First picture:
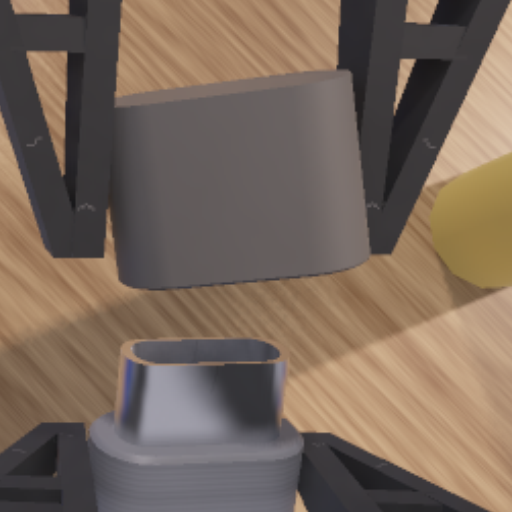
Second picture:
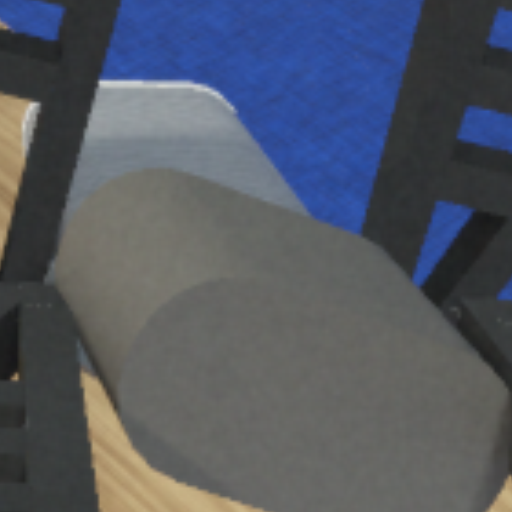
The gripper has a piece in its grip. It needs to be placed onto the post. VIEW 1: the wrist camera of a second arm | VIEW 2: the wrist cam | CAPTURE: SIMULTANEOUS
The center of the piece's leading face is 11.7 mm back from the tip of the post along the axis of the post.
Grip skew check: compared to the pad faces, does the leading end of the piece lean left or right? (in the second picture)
Left

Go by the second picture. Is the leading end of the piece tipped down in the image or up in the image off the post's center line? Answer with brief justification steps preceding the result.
Leading end at [233, 290]
10 mm back along its center line: [280, 357]
If it were straight, that would be at [252, 329]
The difference has a component of 28.6 px down in the image
At about 16.77 px/mm, that's 28.6 / 16.77 = 1.7 mm
Its rear end leans asin(1.7 / 10) = 10° that way, so its leading end points up in the image
Answer: Up

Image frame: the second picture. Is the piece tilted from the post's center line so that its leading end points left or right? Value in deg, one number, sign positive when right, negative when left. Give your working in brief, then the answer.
Leading end at [233, 290]
10 mm back along its center line: [280, 357]
If it were straight, that would be at [252, 329]
The difference has a component of 28.2 px right
At about 16.94 px/mm, that's 28.2 / 16.94 = 1.7 mm
Its rear end leans asin(1.7 / 10) = 10° that way, so its leading end points left
Answer: -10

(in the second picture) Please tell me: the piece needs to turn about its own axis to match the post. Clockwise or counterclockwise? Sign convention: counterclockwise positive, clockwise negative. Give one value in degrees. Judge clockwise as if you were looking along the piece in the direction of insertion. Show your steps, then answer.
Across its leading end, its midline runs from [193, 377] to [273, 202]
Matched to the post, that would run from [227, 382] to [239, 196]
So it's rolled about 21° clockwise
Answer: 21

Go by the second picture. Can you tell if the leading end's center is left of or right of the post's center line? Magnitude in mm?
Left, 0.1 mm

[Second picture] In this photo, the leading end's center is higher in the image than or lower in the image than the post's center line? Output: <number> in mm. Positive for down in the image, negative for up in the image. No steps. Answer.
-6.2

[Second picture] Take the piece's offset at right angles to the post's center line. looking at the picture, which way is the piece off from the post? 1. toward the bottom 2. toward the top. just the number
2

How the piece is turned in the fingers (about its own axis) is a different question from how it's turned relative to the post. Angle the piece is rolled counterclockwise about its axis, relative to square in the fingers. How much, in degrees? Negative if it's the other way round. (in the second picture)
-22

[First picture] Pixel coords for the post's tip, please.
[205, 350]

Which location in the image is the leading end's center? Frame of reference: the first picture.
[241, 267]

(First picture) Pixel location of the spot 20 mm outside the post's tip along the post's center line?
[225, 168]

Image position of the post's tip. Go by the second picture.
[214, 340]

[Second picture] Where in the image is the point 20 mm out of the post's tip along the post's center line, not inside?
[249, 426]

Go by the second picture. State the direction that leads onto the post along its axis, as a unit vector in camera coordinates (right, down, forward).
[0.04, -0.02, 1.00]

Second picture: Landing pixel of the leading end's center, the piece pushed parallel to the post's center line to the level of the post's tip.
[213, 250]

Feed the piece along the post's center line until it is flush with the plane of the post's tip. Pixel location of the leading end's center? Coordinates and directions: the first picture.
[229, 376]

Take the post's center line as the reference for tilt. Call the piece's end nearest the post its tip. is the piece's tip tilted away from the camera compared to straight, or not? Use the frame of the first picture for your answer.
no

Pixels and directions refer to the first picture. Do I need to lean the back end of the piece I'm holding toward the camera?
Yes.

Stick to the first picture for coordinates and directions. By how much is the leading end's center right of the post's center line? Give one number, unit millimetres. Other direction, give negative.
2.6

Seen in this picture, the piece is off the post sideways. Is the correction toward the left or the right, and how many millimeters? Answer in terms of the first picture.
Toward the left, 2.6 mm
